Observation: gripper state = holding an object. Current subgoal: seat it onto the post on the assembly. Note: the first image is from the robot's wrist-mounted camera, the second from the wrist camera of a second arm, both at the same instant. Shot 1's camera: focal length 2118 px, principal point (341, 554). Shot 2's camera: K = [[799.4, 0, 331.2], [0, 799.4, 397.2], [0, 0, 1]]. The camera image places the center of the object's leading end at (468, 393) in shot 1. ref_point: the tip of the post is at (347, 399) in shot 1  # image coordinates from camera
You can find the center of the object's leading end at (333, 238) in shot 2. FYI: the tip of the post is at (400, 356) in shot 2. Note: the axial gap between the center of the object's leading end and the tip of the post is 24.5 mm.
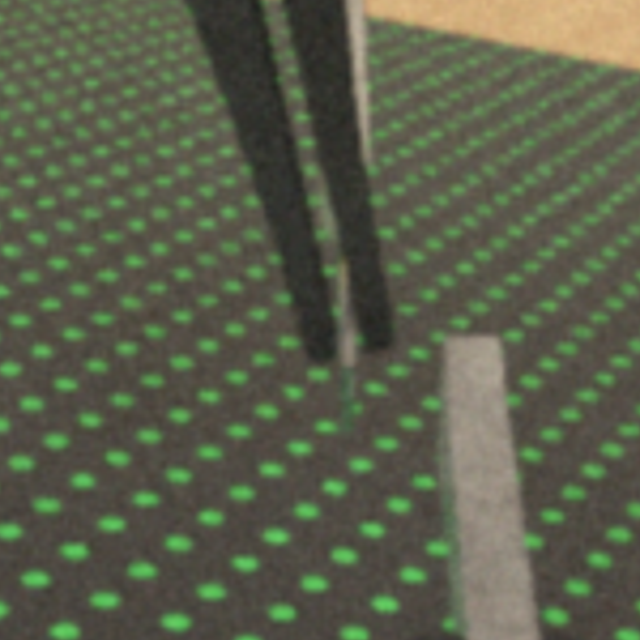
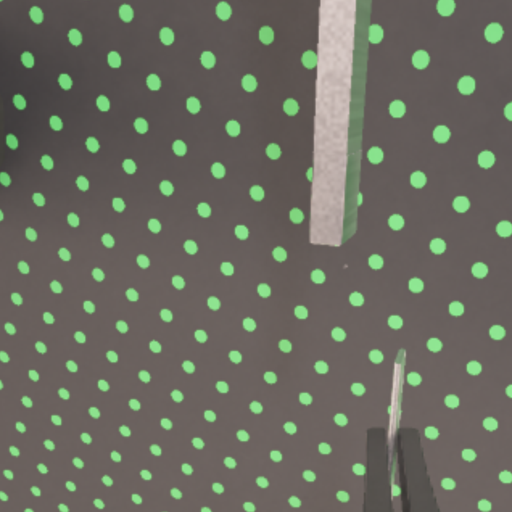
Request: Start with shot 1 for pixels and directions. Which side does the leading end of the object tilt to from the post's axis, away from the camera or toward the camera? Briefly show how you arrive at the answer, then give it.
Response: Leading end at (468, 393)
30 mm back along its center line: (485, 562)
If it were straight, that would be at (486, 551)
The difference has a component of 10.6 px away from the camera
At about 10.06 px/mm, that's 10.6 / 10.06 = 1.1 mm
Its rear end leans asin(1.1 / 30) = 2° that way, so its leading end points toward the camera
So: Toward

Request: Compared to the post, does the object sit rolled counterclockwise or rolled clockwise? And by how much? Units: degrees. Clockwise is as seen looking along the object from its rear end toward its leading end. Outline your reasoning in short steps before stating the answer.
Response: Across its leading end, its midline runs from (439, 393) to (496, 393)
Matched to the post, that would run from (439, 394) to (496, 393)
So it's rolled about 1° clockwise
So: Clockwise, 1°

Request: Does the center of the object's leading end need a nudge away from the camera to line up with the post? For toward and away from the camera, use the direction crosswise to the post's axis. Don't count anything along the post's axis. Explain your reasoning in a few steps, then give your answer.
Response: Shot 1: leading end at (468, 393), post at (347, 399)
Shot 2: leading end at (333, 238), post at (400, 356)
Let g be the gap along the axis, d the offset away from shot 1's camera, and s the offset to the right in shot 1
s ≈ 12.5 mm
In shot 1 it looks -0.4 mm out along the axis: 0.45 g + 0.89 d - 0.05 s = -0.4
In shot 2 it looks 19.0 mm out along the axis: 0.94 g + 0.35 d + 0.02 s = 19.0
Solving: g = 24.5 mm, d = -12.1 mm
So: Yes

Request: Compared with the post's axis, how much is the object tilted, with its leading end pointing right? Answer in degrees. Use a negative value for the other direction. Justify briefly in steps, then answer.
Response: Leading end at (468, 393)
30 mm back along its center line: (485, 562)
If it were straight, that would be at (486, 551)
The difference has a component of 1.6 px left
At about 11.76 px/mm, that's 1.6 / 11.76 = 0.1 mm
Its rear end leans asin(0.1 / 30) = 0° that way
So: 0

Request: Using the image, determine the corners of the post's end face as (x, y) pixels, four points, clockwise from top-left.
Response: (340, 365), (352, 365), (353, 432), (341, 432)

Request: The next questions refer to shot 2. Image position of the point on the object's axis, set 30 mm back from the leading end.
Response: (344, 45)

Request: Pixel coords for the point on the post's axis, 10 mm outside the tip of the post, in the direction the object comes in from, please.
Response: (404, 306)

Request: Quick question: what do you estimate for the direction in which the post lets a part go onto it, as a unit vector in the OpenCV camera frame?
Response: [-0.05, 0.91, 0.40]

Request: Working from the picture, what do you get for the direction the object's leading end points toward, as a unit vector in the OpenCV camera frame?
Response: [-0.06, 0.93, 0.37]

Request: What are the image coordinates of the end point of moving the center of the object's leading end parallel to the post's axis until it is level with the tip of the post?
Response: (326, 372)

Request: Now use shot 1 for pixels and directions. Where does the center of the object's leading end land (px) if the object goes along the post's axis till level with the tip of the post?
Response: (456, 291)

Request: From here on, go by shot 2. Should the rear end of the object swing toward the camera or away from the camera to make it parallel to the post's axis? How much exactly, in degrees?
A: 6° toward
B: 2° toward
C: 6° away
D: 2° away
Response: B

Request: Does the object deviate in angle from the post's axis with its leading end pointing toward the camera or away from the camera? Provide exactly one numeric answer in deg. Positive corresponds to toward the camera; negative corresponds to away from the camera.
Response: 2
